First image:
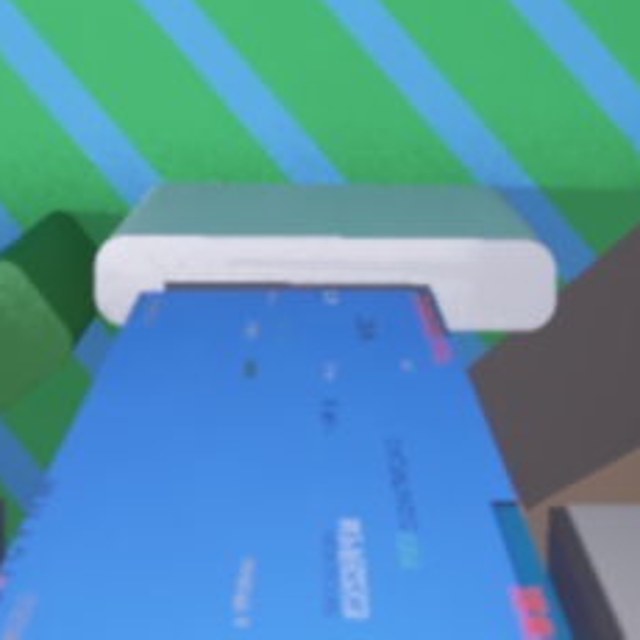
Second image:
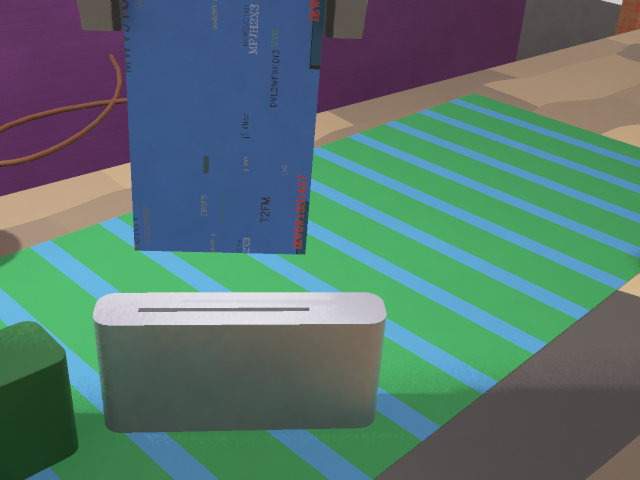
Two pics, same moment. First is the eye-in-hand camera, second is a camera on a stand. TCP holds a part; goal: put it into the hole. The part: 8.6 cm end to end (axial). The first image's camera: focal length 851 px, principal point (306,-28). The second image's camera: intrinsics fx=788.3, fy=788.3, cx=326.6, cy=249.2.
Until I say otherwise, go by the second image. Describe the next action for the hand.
Move the part 1.0 mm to the right and 5.8 mm nearer to the camera. Then slide it straight in.
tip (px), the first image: (286,292)
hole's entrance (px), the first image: (296,286)
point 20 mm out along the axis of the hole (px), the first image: (292,327)
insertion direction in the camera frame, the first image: [0.02, 0.00, 1.00]
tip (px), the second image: (221,252)
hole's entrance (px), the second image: (224,309)
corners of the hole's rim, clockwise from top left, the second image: (139,308), (308,307), (308,311), (138,311)
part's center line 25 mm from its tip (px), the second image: (222,181)
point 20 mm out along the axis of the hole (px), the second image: (224,256)
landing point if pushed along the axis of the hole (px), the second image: (221,299)
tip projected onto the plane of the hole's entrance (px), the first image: (291,259)
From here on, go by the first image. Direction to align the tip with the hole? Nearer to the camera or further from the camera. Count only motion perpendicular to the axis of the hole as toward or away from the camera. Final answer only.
further
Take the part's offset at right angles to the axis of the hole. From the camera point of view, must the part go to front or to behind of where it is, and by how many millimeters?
To behind, 5.6 mm
